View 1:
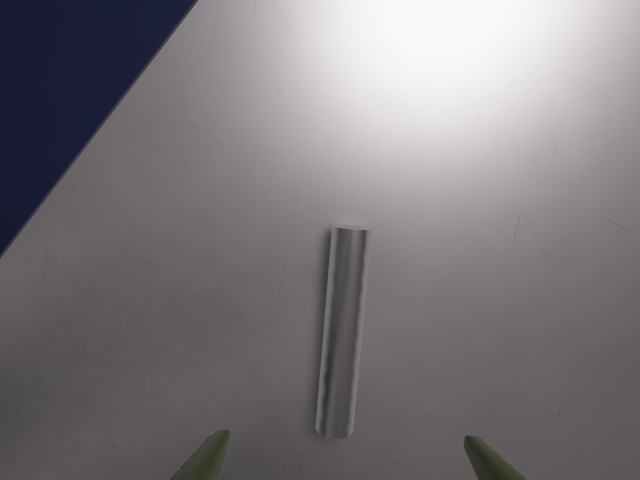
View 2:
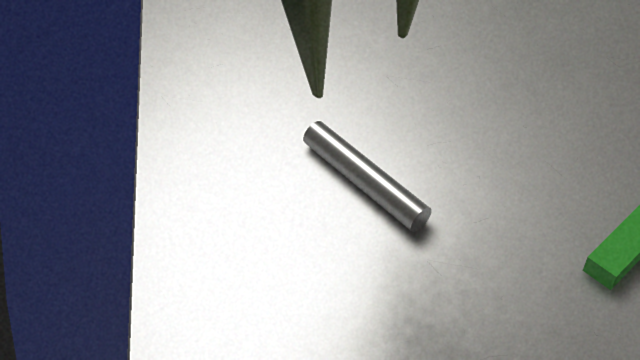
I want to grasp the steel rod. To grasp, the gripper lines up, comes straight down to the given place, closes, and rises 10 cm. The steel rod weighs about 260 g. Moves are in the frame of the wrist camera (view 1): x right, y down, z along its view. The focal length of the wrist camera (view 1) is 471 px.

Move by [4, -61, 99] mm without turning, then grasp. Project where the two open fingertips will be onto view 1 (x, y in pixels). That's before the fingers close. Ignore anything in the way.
[275, 234] and [412, 237]

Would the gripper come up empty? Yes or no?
No
